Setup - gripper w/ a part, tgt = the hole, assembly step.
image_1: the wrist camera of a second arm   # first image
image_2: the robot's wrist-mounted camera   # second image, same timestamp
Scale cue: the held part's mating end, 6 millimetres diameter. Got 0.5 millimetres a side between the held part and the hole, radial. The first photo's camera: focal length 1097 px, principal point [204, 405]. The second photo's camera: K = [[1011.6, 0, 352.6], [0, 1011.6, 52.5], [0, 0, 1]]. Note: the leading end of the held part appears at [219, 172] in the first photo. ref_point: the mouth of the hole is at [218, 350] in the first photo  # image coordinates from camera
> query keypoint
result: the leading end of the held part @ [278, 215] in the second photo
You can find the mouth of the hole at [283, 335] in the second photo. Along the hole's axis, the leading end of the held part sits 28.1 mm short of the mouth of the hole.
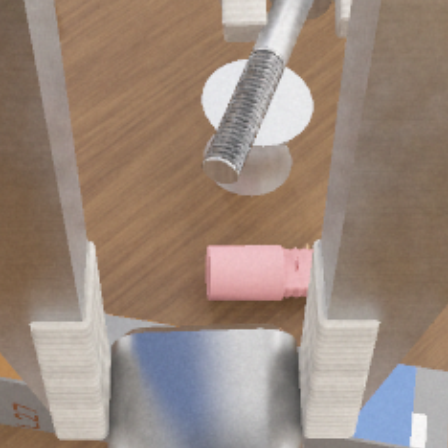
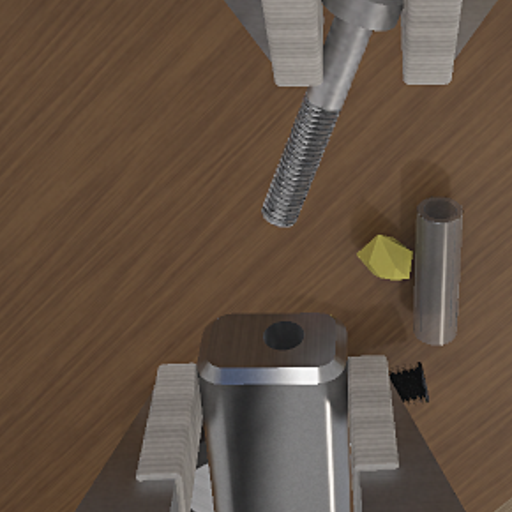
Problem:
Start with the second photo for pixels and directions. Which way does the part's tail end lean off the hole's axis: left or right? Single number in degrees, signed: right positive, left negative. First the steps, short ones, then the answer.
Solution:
Tip at [278, 215]
30 mm back along its center line: [341, 55]
If it were straight, that would be at [268, 46]
The difference has a component of 72.3 px right
At about 6.94 px/mm, that's 72.3 / 6.94 = 10.4 mm
Its tail end leans asin(10.4 / 30) = 20° that way, so its tip points left
So: 20
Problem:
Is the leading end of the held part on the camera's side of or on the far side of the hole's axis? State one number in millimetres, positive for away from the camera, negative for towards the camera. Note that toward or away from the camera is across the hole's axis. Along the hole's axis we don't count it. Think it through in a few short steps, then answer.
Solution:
The second photo: tip at [278, 215], hole at [283, 335]
The first photo: tip at [219, 172], hole at [218, 350]
Let g be the gap along the axis, d the offset away from the second photo's camera, and s the offset to the right in the second photo
s ≈ 0.4 mm
In the second photo it looks 18.2 mm out along the axis: 0.73 g + 0.68 d = 18.2
In the first photo it looks 26.5 mm out along the axis: 0.89 g - 0.46 d - 0.04 s = 26.5
Solving: g = 28.1 mm, d = -3.4 mm
So: -3.4
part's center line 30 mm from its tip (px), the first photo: [282, 26]
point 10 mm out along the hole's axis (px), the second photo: [280, 290]
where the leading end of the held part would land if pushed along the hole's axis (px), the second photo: [286, 349]
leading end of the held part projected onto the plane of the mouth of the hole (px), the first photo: [223, 339]
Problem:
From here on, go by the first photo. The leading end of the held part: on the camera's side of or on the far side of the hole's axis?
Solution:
camera's side
